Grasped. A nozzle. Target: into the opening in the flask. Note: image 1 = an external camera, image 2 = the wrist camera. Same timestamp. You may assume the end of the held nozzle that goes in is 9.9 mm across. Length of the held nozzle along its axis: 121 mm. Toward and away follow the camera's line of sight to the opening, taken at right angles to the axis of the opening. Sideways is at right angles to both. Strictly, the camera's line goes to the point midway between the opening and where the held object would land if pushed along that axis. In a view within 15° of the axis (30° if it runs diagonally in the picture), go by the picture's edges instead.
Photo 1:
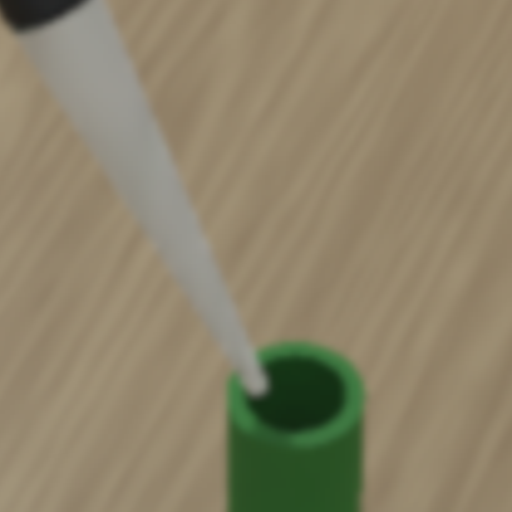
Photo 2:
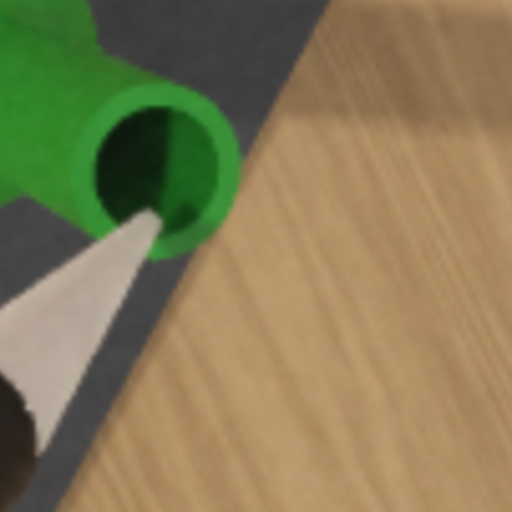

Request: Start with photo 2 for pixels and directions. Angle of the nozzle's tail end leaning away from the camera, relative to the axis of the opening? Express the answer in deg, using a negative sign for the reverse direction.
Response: -29
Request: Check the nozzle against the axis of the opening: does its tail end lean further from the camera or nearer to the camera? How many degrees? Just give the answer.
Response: nearer, 29°
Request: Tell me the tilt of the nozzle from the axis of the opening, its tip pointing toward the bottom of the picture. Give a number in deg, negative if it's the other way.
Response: -21
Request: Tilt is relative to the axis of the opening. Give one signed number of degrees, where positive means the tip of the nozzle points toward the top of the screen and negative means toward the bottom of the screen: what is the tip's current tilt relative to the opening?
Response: 21
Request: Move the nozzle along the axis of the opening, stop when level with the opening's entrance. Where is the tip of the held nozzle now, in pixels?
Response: [139, 217]
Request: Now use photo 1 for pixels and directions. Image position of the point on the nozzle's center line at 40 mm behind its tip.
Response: [85, 65]
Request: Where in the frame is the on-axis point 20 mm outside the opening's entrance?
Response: [296, 264]
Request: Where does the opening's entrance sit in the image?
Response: [295, 393]
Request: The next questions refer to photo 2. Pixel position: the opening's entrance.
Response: [156, 171]
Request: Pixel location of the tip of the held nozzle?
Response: [148, 222]
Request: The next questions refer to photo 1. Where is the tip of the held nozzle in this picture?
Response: [259, 389]
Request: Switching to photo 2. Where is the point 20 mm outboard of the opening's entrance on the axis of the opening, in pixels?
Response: [252, 221]
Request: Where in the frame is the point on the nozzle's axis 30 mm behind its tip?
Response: [40, 343]
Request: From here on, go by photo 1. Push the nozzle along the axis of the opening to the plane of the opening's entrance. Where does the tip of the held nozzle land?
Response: [259, 403]
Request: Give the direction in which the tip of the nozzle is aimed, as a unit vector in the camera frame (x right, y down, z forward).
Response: [0.44, 0.85, 0.31]
